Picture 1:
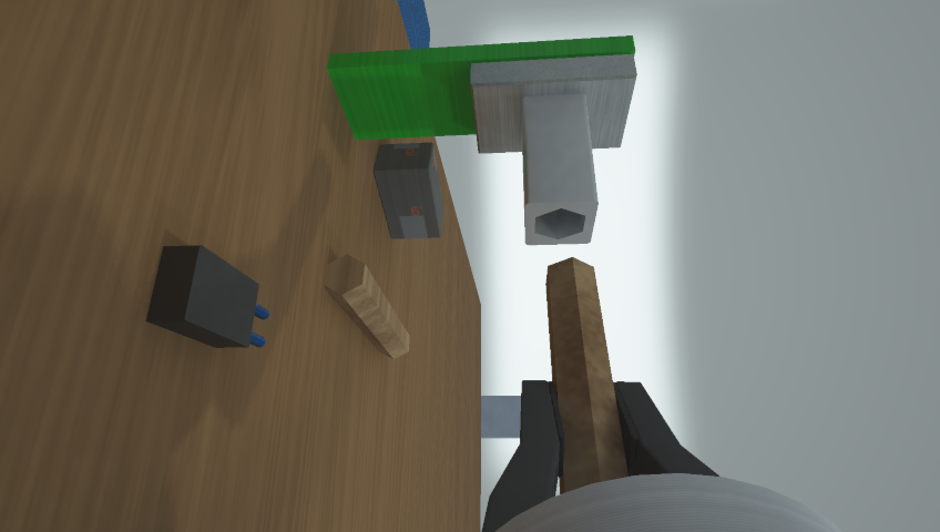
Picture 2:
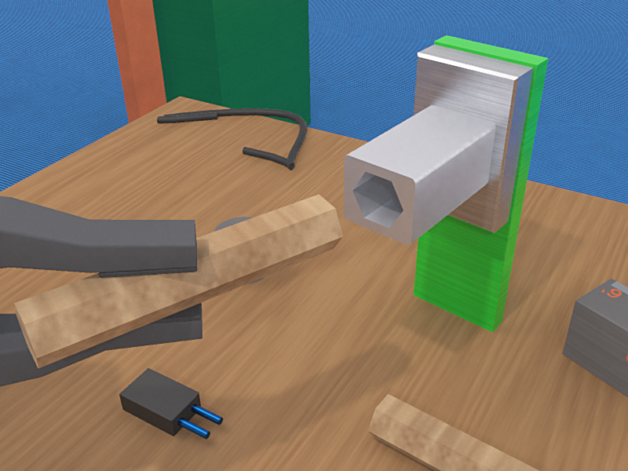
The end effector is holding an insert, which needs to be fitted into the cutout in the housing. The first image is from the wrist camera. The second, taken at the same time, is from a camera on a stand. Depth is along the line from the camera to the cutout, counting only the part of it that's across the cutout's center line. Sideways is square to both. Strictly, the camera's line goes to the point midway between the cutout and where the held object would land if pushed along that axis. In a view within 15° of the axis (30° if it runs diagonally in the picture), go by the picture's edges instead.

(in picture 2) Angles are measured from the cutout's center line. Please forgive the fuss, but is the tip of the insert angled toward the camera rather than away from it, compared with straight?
Yes

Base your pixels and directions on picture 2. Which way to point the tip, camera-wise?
Away from the camera.

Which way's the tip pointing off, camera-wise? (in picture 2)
Toward the camera.

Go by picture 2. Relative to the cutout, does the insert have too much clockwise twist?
Yes.

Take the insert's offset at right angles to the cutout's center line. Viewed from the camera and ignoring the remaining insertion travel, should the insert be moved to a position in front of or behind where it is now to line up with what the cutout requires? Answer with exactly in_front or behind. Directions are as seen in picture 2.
in_front

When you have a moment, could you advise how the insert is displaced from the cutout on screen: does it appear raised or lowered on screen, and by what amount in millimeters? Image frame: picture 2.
Raised, 3.5 mm

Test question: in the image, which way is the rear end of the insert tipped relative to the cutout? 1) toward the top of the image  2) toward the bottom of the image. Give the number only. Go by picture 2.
1
